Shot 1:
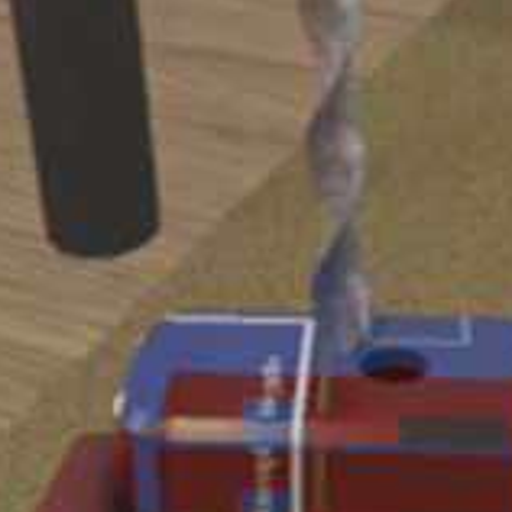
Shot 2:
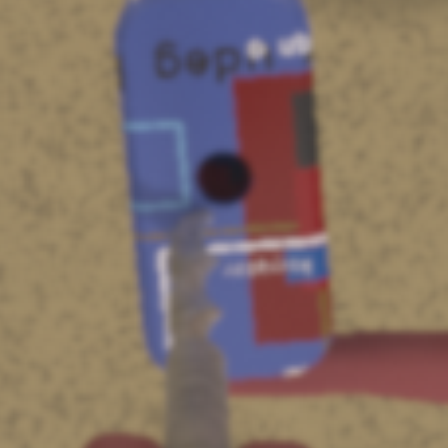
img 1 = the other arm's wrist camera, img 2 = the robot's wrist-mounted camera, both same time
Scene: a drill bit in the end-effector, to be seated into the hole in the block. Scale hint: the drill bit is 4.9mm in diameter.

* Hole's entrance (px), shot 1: (394, 365)
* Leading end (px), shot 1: (341, 339)
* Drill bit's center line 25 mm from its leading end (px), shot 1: (330, 48)
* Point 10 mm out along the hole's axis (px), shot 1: (397, 250)
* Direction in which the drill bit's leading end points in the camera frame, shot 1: [0.03, 0.94, 0.35]
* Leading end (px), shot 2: (192, 223)
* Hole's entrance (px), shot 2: (224, 178)
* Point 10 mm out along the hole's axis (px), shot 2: (223, 208)
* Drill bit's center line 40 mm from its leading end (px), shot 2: (196, 405)
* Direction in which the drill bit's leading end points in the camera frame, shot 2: [0.01, -0.23, 0.97]
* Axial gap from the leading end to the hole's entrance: 0.2 mm
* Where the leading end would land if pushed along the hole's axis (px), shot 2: (192, 223)
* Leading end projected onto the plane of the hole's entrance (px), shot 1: (341, 342)
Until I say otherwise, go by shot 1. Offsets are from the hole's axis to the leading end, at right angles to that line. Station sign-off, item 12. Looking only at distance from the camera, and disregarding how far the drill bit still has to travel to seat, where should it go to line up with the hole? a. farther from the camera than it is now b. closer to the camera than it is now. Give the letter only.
b
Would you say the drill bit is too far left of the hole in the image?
Yes
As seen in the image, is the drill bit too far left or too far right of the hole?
Too far left
